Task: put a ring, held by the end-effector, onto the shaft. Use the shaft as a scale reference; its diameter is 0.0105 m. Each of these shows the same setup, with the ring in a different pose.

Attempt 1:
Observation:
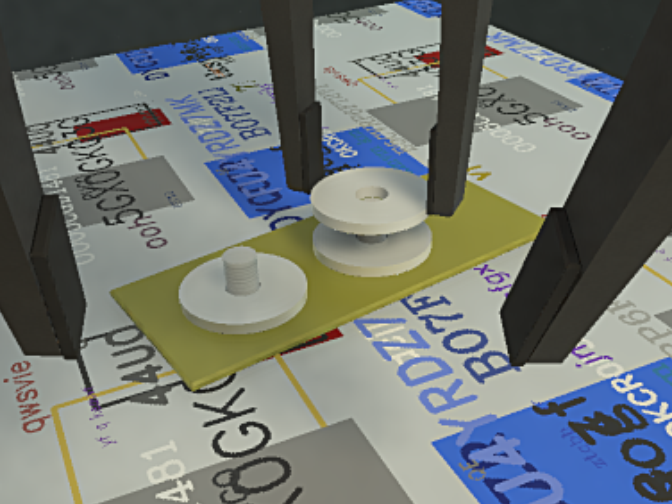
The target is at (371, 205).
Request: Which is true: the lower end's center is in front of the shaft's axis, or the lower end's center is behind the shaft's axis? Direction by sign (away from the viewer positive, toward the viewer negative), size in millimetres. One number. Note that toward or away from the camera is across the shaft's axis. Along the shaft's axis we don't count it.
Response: 0.0
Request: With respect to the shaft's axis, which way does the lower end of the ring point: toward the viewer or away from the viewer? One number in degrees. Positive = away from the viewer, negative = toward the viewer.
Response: 0
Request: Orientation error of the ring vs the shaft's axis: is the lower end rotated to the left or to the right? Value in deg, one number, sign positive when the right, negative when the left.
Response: 0
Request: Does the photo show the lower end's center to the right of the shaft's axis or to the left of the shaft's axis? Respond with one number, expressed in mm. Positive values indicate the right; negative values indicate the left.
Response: 0.0
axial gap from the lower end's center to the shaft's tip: 0.1 mm

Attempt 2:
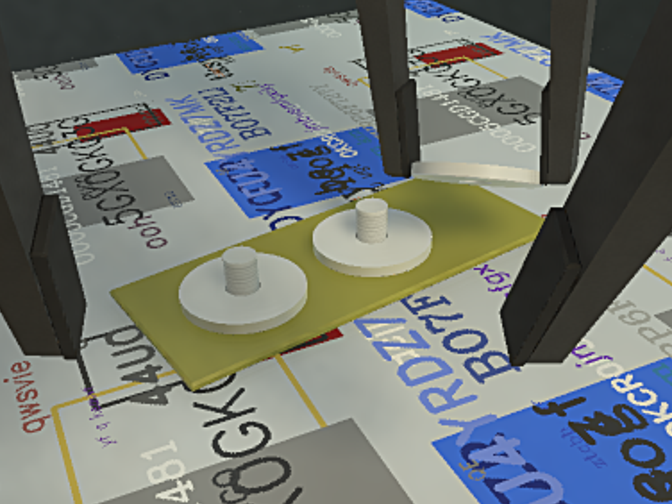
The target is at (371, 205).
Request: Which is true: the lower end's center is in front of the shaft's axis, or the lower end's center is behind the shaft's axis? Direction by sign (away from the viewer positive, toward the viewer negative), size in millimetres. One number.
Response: -5.0
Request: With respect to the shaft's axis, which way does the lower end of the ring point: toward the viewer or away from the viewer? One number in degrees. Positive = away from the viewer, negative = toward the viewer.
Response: -29
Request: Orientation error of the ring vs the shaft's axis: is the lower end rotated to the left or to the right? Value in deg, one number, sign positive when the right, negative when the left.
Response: -4
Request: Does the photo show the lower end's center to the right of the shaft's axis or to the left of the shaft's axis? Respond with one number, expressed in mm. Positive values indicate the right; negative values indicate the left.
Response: 33.0
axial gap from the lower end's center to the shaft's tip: 11.6 mm

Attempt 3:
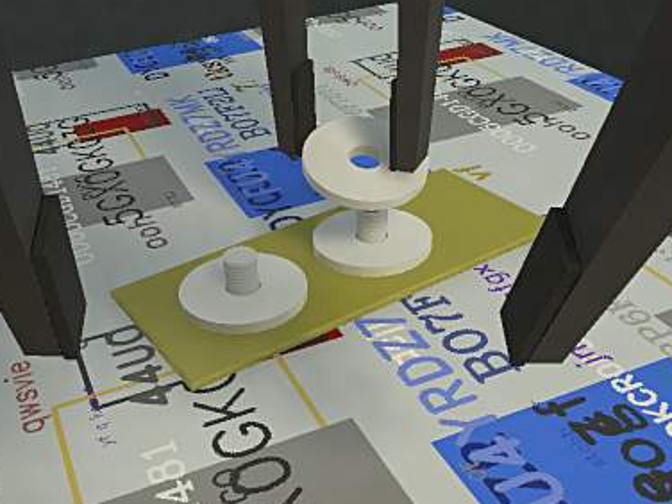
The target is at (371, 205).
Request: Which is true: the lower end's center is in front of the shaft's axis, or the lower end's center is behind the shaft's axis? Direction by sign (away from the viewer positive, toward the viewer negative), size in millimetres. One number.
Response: 0.2
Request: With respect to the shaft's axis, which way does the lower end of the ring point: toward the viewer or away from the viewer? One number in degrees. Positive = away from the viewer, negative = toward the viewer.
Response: 16
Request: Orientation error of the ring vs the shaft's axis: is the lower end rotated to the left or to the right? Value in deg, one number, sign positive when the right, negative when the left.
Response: -7
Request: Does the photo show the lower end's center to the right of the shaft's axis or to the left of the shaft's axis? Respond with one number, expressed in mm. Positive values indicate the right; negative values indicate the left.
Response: -2.4
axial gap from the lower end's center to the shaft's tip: 14.0 mm

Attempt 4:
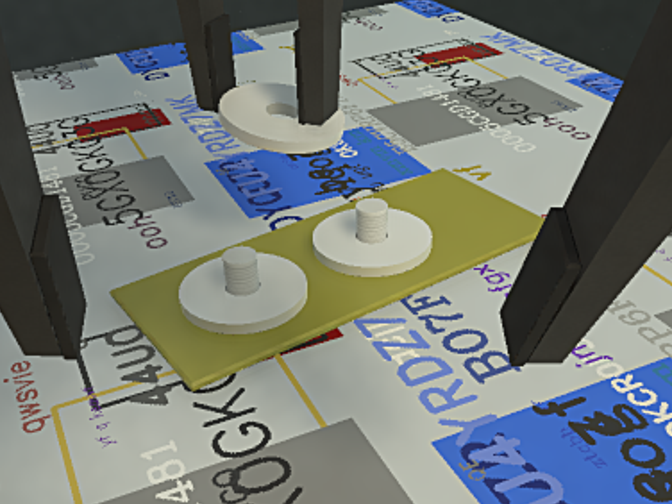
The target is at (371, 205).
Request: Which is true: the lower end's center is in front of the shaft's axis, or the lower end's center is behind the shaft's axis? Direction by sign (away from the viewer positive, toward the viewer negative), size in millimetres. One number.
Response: 7.8
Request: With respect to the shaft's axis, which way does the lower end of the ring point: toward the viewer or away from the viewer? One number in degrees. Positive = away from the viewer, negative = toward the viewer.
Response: 4
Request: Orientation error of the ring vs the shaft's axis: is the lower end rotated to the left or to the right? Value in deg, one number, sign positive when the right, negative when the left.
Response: -11
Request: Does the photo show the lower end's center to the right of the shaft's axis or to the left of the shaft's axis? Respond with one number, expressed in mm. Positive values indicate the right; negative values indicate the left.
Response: -28.8
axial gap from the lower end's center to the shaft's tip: 27.4 mm

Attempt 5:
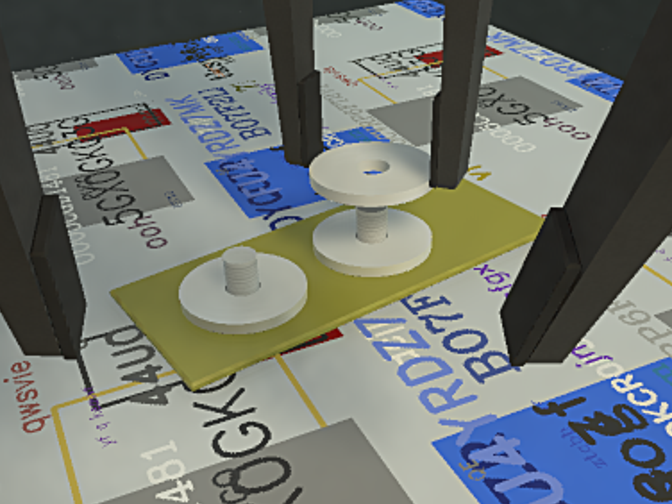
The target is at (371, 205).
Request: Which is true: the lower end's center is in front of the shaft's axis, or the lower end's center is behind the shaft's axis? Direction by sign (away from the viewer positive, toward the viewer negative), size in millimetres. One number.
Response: -2.9
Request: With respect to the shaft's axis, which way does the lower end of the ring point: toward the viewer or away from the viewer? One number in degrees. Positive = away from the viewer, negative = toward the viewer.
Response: -1
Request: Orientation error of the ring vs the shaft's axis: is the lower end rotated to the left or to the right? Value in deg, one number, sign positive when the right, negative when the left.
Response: 0
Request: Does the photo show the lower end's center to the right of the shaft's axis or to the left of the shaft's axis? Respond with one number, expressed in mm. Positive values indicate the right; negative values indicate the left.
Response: 0.3
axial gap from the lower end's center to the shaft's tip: 11.3 mm

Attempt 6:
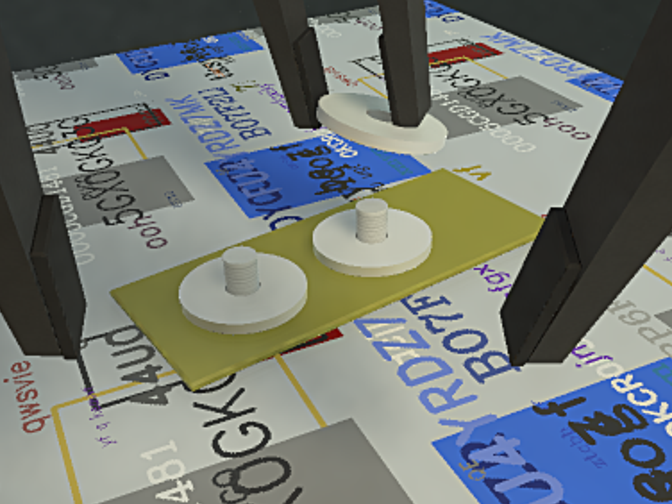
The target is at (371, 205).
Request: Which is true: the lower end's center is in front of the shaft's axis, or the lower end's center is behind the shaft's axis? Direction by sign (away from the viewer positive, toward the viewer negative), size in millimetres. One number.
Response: -2.7
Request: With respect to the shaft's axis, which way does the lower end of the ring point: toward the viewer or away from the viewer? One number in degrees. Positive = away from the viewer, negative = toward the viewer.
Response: -5
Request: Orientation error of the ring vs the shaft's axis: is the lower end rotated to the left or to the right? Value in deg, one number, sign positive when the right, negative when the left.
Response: -15
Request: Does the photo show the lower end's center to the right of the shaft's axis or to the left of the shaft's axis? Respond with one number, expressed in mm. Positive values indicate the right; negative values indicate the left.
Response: 2.6
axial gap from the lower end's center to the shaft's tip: 28.2 mm

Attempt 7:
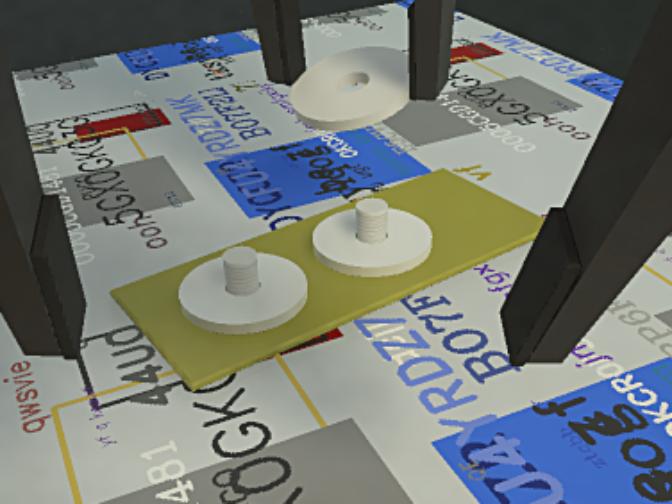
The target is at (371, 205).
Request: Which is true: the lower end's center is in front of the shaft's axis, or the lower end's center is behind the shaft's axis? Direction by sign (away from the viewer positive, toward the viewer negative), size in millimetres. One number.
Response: 11.2
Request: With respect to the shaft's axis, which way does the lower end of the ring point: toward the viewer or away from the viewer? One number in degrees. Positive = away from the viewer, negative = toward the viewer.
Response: 12
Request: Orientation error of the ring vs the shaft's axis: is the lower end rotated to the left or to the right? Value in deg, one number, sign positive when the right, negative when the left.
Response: 11
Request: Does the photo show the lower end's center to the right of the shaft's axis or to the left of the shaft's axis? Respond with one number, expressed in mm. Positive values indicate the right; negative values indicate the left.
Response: -5.2
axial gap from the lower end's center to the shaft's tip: 34.7 mm

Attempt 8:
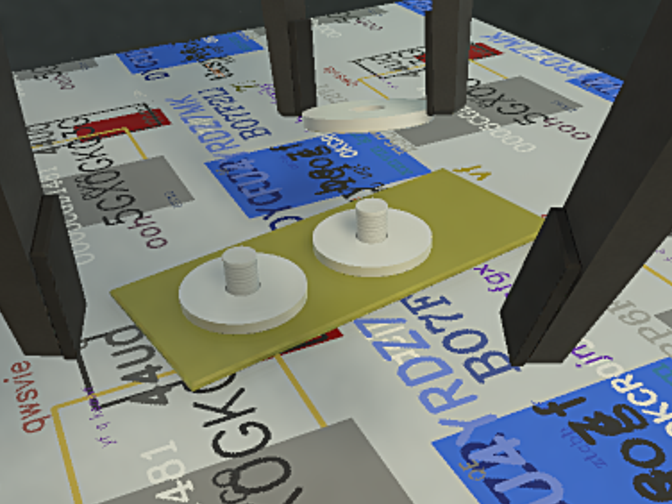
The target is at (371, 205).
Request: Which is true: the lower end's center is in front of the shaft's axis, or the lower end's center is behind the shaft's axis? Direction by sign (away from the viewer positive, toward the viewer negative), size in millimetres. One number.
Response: -1.6
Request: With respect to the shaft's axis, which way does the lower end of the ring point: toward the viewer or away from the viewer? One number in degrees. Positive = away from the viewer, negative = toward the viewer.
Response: -14
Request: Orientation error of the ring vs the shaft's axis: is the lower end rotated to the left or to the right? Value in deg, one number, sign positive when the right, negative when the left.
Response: 2
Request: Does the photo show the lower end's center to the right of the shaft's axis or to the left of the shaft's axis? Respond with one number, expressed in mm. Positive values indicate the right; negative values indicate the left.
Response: -1.1
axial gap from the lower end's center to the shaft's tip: 30.1 mm
